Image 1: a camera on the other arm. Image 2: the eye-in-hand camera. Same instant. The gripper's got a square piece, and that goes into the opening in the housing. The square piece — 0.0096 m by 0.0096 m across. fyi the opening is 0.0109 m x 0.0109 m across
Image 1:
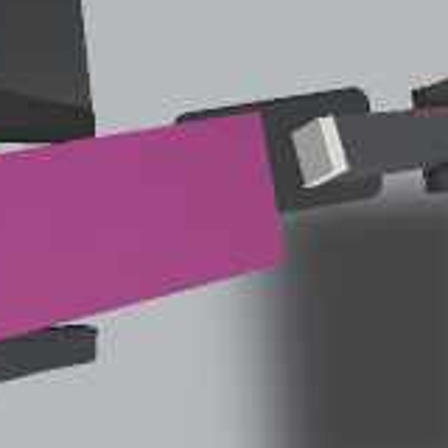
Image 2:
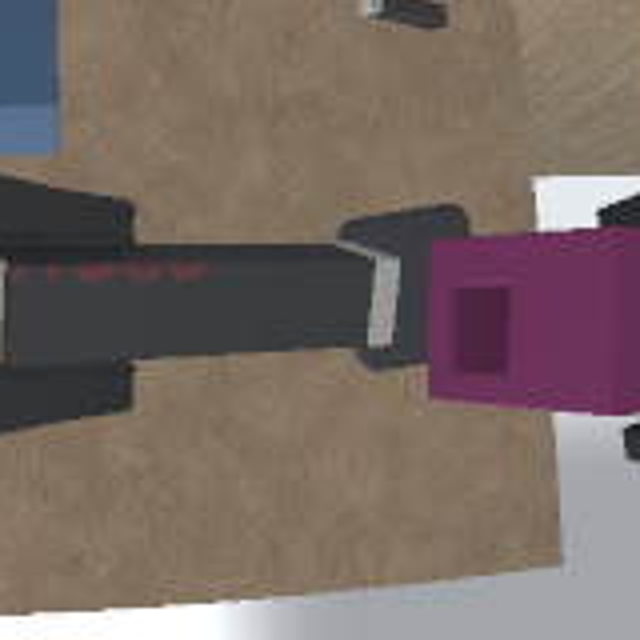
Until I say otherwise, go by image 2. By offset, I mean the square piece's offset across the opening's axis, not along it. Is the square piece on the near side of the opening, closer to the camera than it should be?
Yes

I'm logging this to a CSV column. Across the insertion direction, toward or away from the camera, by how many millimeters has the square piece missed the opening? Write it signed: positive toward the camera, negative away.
6.9

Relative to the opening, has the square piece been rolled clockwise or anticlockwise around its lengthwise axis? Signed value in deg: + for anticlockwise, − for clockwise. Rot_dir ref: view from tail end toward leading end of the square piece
-13.3

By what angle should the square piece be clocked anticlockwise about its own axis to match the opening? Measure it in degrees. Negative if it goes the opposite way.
13.3

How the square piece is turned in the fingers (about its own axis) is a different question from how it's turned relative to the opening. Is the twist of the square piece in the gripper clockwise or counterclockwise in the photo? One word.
clockwise

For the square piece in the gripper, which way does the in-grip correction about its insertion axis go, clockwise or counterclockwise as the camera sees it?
counterclockwise

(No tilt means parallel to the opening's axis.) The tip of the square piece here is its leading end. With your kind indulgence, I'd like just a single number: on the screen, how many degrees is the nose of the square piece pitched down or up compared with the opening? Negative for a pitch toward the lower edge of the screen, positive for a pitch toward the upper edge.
+3.0°

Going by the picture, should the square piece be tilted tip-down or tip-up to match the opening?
tip-down
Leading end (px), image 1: (309,153)
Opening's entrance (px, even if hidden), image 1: (234,197)
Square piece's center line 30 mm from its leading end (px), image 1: (427,138)
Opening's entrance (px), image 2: (477,328)
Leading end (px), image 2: (371,292)
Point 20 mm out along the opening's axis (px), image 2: (348,327)
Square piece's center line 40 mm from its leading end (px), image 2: (31,303)
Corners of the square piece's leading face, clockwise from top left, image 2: (352,242), (401,259), (391,344), (344,323)
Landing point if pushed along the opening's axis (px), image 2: (514,296)
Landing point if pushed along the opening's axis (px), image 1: (205,174)
